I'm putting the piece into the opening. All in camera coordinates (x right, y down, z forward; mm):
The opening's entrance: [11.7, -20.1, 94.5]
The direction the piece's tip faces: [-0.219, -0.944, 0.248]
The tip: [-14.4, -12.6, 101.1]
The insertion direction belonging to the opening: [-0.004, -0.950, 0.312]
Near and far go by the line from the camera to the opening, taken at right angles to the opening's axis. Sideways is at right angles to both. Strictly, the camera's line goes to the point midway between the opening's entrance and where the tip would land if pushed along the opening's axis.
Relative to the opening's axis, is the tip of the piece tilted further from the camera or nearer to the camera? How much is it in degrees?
Nearer, 3.3°
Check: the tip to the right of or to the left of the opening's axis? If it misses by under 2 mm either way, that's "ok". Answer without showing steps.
Left
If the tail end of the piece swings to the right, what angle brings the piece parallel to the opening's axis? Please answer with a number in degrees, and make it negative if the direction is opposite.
-12.5
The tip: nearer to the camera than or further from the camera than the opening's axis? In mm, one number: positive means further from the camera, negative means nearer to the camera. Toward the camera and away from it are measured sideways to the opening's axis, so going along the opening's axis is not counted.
8.9
